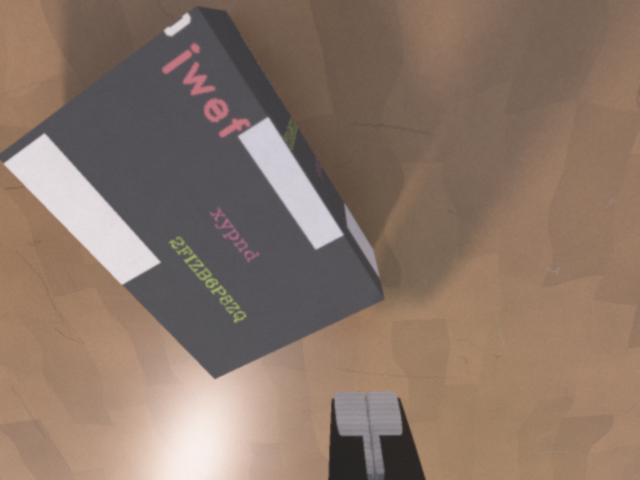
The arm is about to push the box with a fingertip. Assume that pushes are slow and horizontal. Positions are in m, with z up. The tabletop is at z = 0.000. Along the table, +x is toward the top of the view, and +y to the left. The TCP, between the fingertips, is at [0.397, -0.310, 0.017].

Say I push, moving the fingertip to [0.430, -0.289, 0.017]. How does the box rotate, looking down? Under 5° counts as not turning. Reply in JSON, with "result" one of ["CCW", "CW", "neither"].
{"result": "neither"}

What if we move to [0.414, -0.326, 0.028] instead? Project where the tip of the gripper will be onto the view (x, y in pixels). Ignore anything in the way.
[443, 390]

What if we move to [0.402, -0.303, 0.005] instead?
[336, 360]
